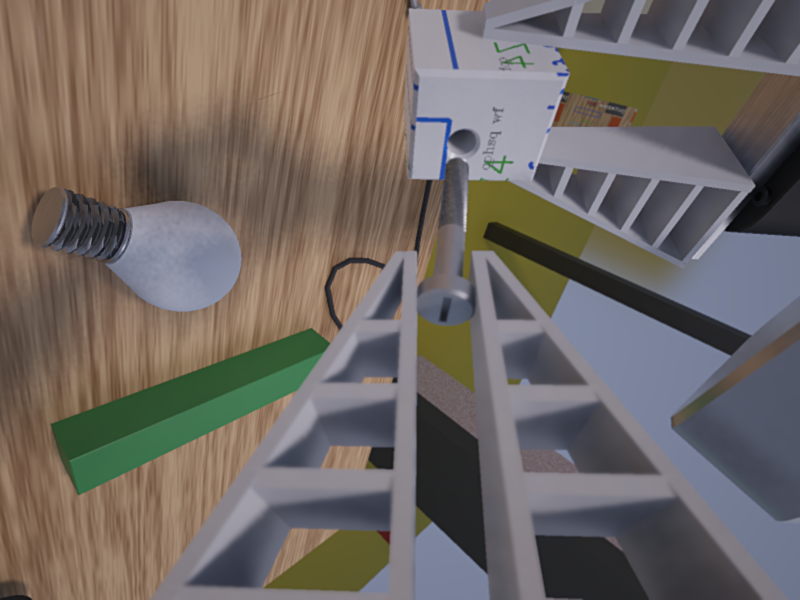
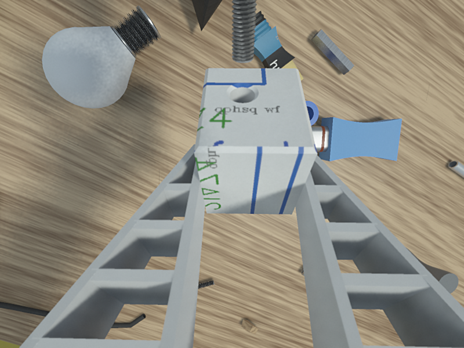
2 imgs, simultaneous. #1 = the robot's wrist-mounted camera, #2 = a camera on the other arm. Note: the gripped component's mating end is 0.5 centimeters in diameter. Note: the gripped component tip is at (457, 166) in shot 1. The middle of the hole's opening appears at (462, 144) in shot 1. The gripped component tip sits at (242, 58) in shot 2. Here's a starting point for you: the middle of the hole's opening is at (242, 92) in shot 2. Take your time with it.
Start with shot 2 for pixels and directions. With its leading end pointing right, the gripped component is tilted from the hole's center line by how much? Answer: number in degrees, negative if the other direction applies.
0
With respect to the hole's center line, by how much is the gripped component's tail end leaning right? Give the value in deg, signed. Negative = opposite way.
0
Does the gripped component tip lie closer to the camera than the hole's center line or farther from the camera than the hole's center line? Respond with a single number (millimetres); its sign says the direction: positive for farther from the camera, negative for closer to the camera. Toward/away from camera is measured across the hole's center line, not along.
1.9
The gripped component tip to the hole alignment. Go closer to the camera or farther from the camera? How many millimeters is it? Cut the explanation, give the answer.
1.9 mm closer
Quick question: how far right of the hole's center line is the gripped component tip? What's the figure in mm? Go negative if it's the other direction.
-0.2
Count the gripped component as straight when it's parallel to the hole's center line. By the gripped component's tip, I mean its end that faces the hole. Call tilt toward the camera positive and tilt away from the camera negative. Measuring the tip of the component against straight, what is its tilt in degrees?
+9°
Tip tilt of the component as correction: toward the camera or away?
As correction, the tip should be tilted 9° away from the camera.
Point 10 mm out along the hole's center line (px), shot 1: (467, 173)
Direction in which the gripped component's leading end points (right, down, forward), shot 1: [0.13, -0.79, 0.60]
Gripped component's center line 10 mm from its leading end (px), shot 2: (244, 6)
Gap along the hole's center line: 7.6 mm
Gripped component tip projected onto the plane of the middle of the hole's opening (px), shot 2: (242, 87)
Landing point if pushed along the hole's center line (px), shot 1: (453, 144)
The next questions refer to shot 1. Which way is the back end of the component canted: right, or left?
It's canted left.
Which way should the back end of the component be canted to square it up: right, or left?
It should be canted right.
